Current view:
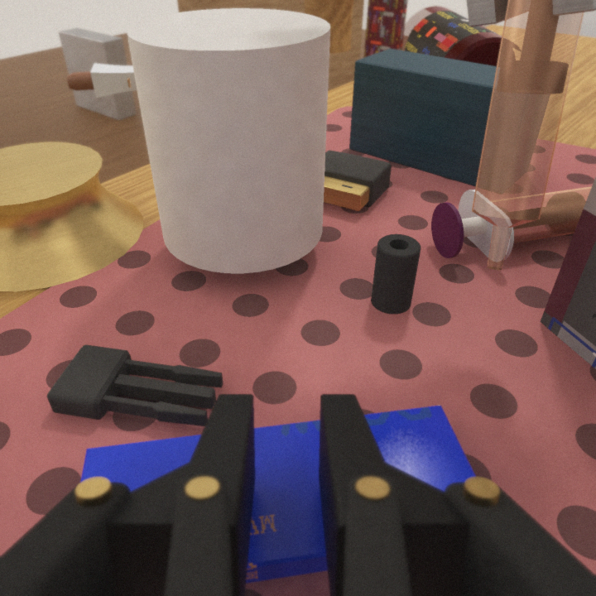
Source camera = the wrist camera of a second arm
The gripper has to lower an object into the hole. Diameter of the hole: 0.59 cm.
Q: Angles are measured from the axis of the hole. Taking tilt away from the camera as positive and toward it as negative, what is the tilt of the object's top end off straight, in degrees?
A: +20.5°
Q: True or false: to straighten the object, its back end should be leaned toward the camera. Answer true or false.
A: true
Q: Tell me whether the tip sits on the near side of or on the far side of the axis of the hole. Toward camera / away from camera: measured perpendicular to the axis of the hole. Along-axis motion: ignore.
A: Near side
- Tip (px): (494, 268)
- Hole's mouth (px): (399, 244)
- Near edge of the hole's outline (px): (397, 249)
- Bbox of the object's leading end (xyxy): [487, 266, 501, 270]
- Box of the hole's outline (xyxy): [389, 239, 409, 249]
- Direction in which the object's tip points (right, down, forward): [-0.07, 0.95, 0.30]
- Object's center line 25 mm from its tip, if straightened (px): (519, 182)
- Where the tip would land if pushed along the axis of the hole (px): (490, 281)
